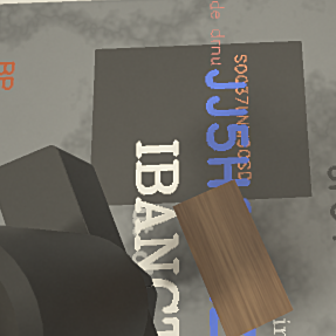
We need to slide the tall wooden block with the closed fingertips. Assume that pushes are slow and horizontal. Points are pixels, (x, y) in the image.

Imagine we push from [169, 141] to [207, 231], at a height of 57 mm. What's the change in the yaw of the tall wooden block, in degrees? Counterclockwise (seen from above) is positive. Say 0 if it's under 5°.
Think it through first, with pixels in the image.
In the image, it goes mostly down.
The center of mass is at [239, 256].
The push's line passes left of the center of mass.
Pushing down, left of the center of mass, turns it counterclockwise.
Answer: 8
